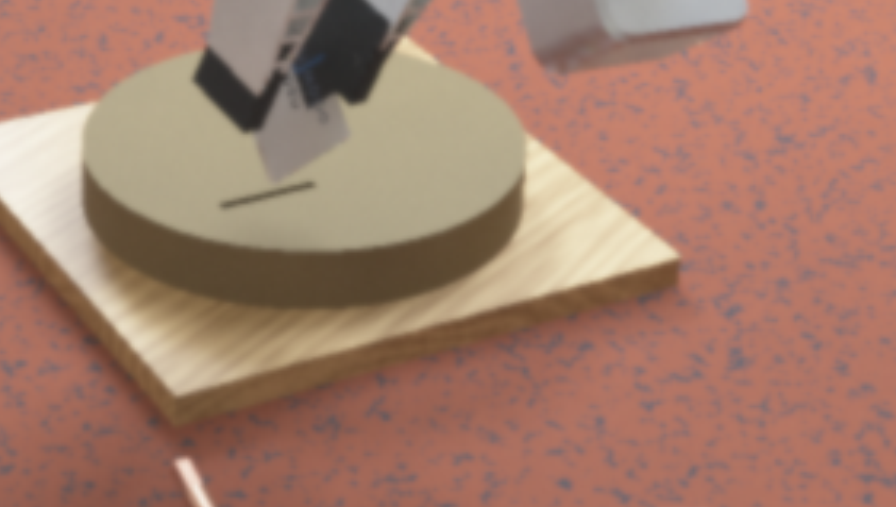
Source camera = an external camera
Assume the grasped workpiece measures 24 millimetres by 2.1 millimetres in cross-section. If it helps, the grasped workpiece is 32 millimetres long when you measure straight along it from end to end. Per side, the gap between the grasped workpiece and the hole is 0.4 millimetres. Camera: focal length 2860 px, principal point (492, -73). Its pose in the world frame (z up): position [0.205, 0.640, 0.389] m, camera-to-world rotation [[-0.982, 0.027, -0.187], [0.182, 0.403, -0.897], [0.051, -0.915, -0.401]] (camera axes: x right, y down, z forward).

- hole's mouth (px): (268, 194)
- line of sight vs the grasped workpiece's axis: 72°

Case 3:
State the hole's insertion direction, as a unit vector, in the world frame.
[0.00, 0.00, -1.00]
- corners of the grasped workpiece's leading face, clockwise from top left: (269, 184), (345, 136), (351, 136), (275, 184)

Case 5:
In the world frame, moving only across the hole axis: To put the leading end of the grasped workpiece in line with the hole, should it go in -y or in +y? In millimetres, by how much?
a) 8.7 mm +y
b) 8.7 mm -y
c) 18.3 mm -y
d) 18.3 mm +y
c

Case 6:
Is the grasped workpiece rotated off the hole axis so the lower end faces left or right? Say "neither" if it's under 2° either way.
right
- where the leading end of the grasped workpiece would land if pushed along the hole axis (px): (309, 232)
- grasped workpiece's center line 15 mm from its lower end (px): (290, 100)
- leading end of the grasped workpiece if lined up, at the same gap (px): (269, 123)

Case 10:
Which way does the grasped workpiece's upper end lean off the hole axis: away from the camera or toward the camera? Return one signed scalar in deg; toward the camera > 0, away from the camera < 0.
-9

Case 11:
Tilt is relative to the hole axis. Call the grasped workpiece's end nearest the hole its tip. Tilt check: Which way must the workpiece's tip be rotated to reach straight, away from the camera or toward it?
The tip must be rotated 9° away from the camera.

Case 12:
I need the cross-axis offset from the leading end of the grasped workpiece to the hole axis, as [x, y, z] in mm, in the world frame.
[7.3, -18.3, 0.0]

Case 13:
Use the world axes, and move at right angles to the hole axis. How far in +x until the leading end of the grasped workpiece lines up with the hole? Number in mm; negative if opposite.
+7.3

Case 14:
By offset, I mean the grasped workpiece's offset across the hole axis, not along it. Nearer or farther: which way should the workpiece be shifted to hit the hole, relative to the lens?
Farther
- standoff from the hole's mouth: 18.6 mm
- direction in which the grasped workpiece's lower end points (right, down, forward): [0.30, 0.92, 0.26]

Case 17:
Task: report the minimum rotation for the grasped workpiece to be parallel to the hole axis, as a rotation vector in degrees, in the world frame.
[-11, -19, 0]
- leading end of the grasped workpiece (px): (311, 160)

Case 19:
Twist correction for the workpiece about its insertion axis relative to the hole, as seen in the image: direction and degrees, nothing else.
clockwise 15°

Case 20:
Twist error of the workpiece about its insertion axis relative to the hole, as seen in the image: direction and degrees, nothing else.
counterclockwise 15°
